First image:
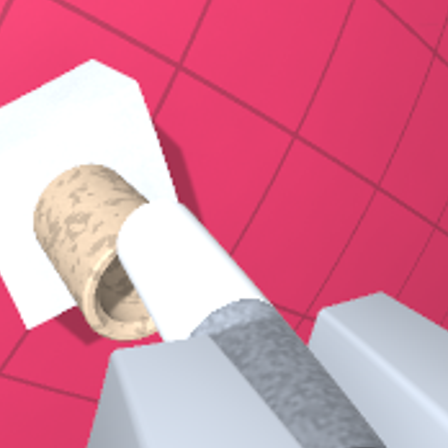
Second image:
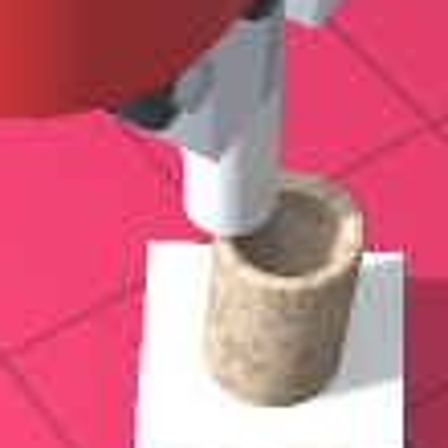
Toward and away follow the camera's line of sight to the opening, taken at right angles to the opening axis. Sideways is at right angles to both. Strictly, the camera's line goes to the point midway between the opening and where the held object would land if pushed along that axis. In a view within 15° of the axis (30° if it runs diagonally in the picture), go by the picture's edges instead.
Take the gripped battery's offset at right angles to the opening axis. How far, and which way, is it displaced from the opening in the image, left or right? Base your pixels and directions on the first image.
5.2 mm right
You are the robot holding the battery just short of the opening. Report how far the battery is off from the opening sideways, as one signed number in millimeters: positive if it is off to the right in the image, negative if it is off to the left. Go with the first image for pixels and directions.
+5.2 mm
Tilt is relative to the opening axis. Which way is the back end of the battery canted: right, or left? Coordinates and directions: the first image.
It's canted left.
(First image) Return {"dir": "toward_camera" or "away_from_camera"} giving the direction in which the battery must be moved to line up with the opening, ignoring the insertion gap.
{"dir": "away_from_camera"}
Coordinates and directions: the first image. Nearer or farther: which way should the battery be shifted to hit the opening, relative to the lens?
Farther
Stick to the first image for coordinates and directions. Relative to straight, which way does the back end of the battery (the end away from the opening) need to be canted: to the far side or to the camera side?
Far side
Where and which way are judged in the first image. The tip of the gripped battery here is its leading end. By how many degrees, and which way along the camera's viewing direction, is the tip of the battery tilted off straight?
5.6° away from the camera
